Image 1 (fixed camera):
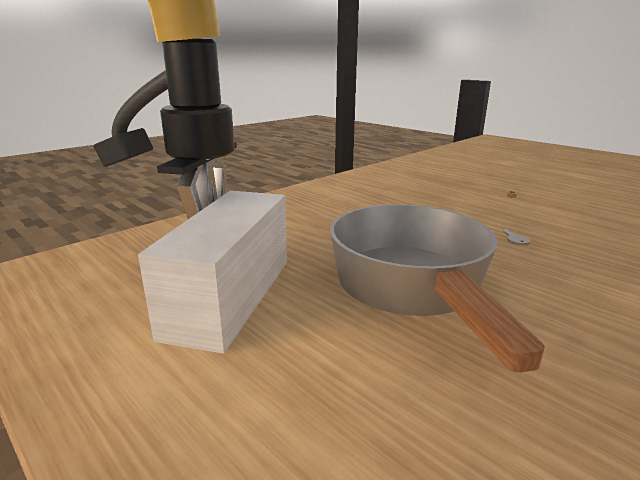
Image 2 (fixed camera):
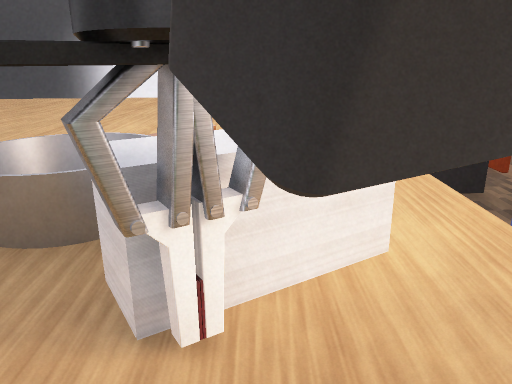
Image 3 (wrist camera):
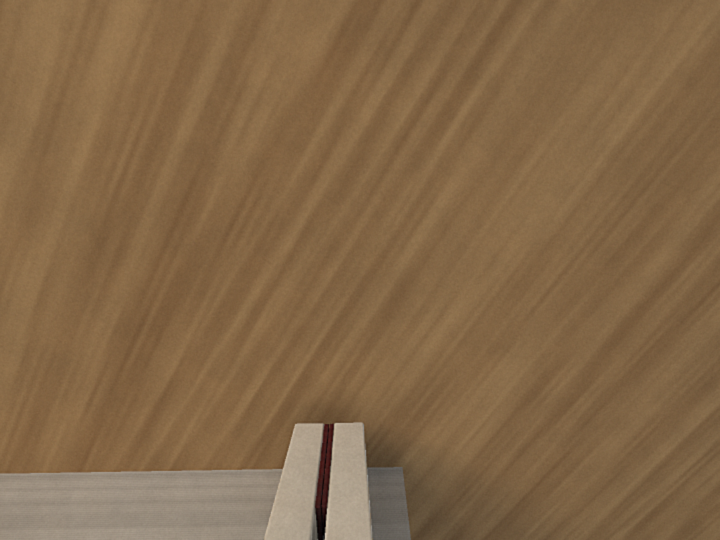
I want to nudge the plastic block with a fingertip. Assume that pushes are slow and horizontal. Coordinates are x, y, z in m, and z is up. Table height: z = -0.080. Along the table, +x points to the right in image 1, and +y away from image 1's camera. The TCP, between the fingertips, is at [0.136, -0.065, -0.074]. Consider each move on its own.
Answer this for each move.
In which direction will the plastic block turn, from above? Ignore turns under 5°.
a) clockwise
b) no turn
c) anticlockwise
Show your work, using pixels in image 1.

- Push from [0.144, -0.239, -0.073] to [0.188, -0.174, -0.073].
Center of mass: [227, 259]
Path: [165, 372] to [247, 316]
Looking along the push, its line passes 0.042 m right of the center of mass.
Pushing on the right turns it counterclockwise.
Answer: c

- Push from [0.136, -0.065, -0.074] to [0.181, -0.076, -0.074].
Center of mass: [227, 259]
Path: [212, 257] to [254, 262]
Looking along the push, its line passes 0.056 m left of the center of mass.
Pushing on the left turns it clockwise.
Answer: a

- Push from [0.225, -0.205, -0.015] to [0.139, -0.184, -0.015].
Center of mass: [227, 259]
Path: [288, 270] to [171, 256]
Looking along the push, its line passes 0.059 m left of the center of mass.
Pushing on the left turns it clockwise.
Answer: a

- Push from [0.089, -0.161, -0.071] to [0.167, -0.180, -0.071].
Center of mass: [227, 259]
Path: [129, 305] to [219, 319]
Looking along the push, its line passes 0.048 m right of the center of mass.
Pushing on the right turns it counterclockwise.
Answer: c

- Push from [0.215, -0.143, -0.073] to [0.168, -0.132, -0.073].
Center of mass: [227, 259]
Path: [283, 296] to [231, 289]
Looking along the push, its line passes 0.001 m left of the center of mass.
That leaves almost no lever to turn it.
Answer: b

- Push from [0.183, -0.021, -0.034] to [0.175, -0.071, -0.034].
Center of mass: [227, 259]
Path: [261, 206] to [247, 223]
The line of the push goes through the center of mass.
That leaves almost no lever to turn it.
Answer: b

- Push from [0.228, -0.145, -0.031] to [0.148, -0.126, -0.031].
Center of mass: [227, 259]
Path: [297, 254] to [205, 243]
The line of the push goes through the center of mass.
That leaves almost no lever to turn it.
Answer: b

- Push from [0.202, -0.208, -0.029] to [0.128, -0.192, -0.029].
Center of mass: [227, 259]
Path: [256, 291] to [156, 279]
Looking along the push, its line passes 0.068 m left of the center of mass.
Pushing on the left turns it clockwise.
Answer: a
